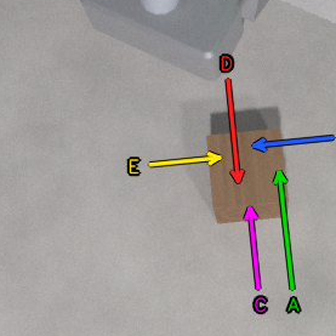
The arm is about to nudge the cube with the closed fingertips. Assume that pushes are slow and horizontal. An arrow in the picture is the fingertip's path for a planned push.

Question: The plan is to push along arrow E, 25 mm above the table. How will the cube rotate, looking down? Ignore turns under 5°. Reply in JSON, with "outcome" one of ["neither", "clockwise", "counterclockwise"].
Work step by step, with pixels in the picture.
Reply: The push goes from (150, 164) to (219, 157).
In the picture, it goes mostly right.
The center of mass is at (247, 177).
The push's line passes above the center of mass.
Pushing right, above the center of mass, turns it clockwise.
Answer: {"outcome": "clockwise"}
